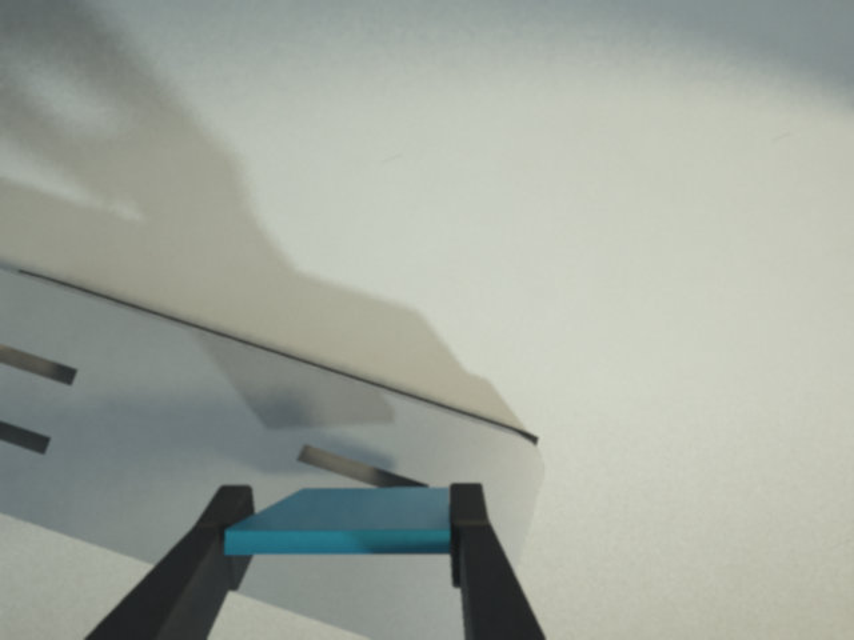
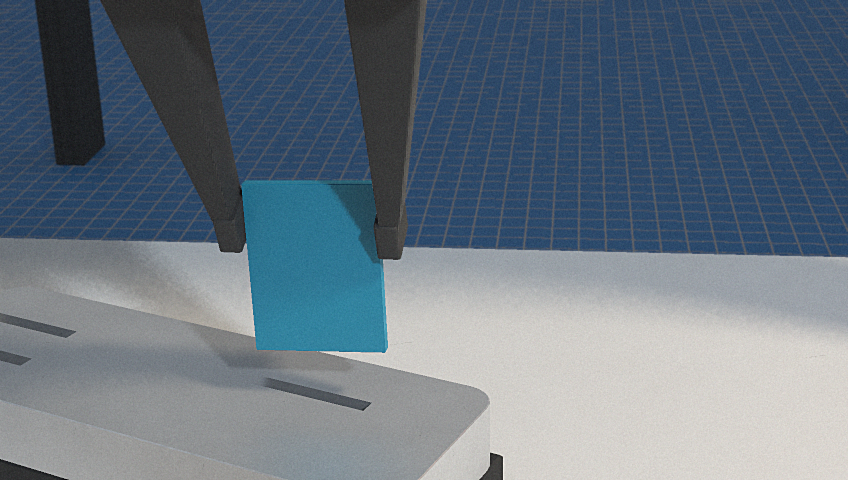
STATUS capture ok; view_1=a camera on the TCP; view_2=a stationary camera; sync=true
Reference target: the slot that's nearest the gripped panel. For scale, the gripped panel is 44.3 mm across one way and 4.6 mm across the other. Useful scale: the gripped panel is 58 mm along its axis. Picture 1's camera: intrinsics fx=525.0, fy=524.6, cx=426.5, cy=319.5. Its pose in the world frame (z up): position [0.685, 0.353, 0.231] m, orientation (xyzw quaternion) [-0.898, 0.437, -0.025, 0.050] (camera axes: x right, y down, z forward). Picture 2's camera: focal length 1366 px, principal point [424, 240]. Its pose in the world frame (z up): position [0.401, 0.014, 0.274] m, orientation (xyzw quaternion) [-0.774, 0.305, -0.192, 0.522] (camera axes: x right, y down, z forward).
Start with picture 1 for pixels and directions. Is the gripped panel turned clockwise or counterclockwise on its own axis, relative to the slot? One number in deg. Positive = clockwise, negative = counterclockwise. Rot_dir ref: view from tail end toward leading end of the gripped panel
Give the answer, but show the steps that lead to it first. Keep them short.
Across its leading end, its midline runs from [303, 495] to [448, 495]
Matched to the slot, that would run from [307, 472] to [444, 519]
So it's rolled about 18° counterclockwise
So: -18

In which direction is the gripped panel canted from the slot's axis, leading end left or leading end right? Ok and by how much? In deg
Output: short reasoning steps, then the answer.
Leading end at [375, 495]
50 mm back along its center line: [344, 532]
If it were straight, that would be at [352, 548]
The difference has a component of 8.3 px left
At about 4.76 px/mm, that's 8.3 / 4.76 = 1.7 mm
Its tail end leans asin(1.7 / 50) = 2° that way, so its leading end points right
So: right, 2°

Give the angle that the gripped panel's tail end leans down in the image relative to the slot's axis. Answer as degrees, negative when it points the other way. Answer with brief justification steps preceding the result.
Leading end at [375, 495]
50 mm back along its center line: [344, 532]
If it were straight, that would be at [352, 548]
The difference has a component of 15.3 px up in the image
At about 4.95 px/mm, that's 15.3 / 4.95 = 3.1 mm
Its tail end leans asin(3.1 / 50) = 4° that way, so its leading end points down in the image
So: -4

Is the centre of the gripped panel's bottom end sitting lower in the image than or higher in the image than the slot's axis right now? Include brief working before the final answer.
Leading end at [375, 495], slot at [362, 472]
Gap along the axis ≈ 19.0 mm
Pushed straight in, it lands at [380, 483]
Its miss has a component of 10.4 px down in the image
Scale that way ≈ 3.01 px/mm
Offset = 10.4 / 3.01 = 3.5 mm
So: lower
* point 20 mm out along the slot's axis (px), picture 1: [354, 484]
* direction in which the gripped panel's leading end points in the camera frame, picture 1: [0.03, 0.17, 0.98]
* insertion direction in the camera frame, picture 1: [0.00, 0.11, 0.99]
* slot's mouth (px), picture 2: [309, 392]
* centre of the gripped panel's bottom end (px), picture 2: [322, 348]
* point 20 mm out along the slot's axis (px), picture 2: [306, 340]
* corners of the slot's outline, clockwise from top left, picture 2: [249, 382], [259, 375], [372, 402], [363, 410]
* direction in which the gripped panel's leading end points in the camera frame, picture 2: [0.05, 0.95, 0.32]
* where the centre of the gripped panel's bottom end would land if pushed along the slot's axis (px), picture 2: [324, 398]

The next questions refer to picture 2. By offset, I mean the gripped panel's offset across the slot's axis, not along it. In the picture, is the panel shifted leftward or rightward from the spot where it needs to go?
It's shifted rightward.

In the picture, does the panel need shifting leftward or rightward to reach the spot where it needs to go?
It needs shifting leftward.

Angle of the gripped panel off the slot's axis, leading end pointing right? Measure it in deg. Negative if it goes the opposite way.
1
